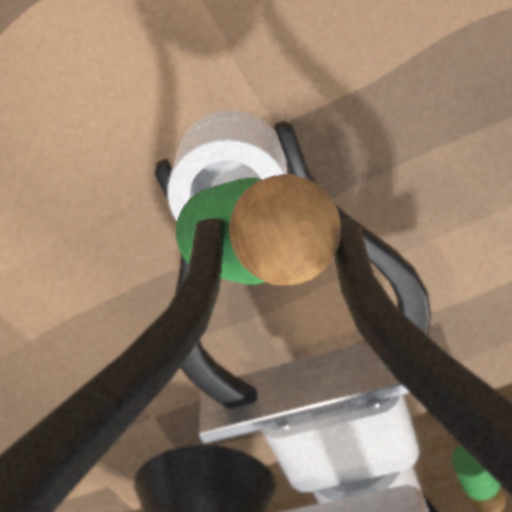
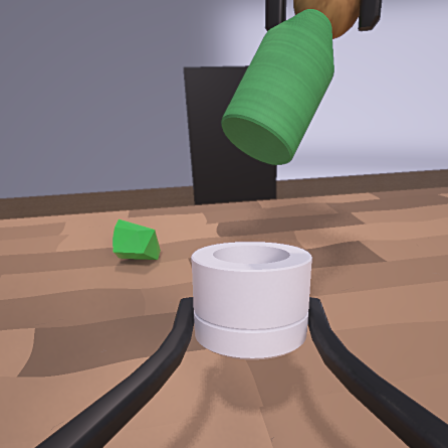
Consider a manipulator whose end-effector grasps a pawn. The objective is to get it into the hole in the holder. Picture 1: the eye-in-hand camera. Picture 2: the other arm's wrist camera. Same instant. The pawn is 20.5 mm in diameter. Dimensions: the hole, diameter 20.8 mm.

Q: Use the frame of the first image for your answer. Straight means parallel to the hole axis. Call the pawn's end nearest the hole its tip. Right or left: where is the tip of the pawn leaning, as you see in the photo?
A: left

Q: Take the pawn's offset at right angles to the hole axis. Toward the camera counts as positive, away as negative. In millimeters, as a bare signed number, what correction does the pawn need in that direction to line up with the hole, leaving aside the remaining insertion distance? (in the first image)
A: -4.7

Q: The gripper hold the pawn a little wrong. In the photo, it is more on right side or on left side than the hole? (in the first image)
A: Left side

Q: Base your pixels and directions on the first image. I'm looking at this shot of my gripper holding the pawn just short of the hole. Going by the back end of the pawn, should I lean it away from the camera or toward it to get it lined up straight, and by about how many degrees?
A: Away from the camera, 31°

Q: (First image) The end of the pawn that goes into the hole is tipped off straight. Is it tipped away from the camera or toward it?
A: away

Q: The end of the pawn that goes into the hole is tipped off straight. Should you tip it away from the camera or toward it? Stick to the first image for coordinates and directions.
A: toward
